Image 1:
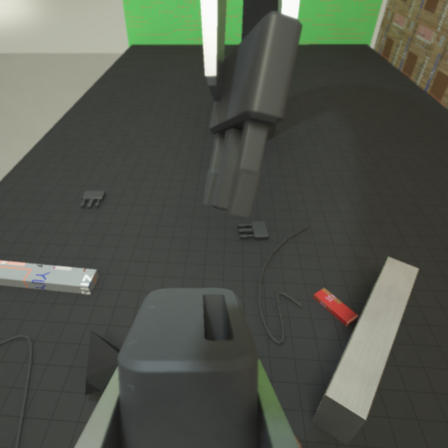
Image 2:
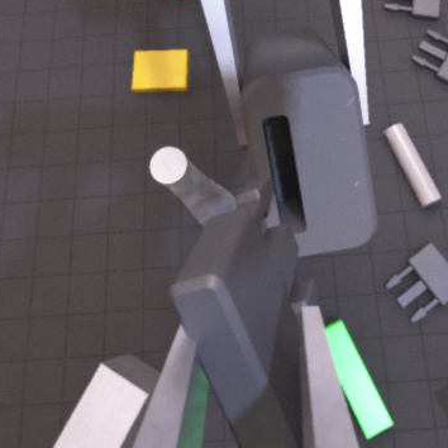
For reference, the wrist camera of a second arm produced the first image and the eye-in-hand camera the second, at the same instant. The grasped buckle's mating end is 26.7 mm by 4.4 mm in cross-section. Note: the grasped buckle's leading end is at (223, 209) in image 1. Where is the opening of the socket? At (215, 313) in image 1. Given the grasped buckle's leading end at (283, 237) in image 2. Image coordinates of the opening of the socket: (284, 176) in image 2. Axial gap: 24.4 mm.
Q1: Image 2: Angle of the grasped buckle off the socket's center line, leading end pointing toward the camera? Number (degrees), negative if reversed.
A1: 1

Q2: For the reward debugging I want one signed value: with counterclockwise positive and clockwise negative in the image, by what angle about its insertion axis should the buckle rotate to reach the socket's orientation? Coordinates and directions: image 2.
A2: -13°

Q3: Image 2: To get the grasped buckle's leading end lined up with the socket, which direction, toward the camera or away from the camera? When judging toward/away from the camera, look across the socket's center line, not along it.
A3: toward

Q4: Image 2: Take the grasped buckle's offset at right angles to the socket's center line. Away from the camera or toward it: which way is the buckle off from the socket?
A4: away

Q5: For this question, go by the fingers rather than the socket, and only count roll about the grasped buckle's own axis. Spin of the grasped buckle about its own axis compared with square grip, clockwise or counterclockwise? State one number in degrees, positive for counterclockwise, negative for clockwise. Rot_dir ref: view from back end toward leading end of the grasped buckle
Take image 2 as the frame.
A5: 22

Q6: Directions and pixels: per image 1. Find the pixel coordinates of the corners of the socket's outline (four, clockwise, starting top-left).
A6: (202, 294), (223, 294), (234, 340), (204, 340)

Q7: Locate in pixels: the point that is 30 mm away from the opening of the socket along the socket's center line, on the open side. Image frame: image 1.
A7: (215, 185)

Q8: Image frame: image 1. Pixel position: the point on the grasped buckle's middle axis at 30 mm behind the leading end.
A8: (249, 75)

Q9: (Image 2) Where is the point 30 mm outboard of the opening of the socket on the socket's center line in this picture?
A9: (294, 243)

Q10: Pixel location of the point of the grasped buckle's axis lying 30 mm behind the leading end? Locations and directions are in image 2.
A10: (250, 354)

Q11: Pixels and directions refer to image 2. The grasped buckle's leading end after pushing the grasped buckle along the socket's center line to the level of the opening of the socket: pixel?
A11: (277, 184)

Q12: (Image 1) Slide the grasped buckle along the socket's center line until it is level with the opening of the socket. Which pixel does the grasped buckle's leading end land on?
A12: (223, 310)
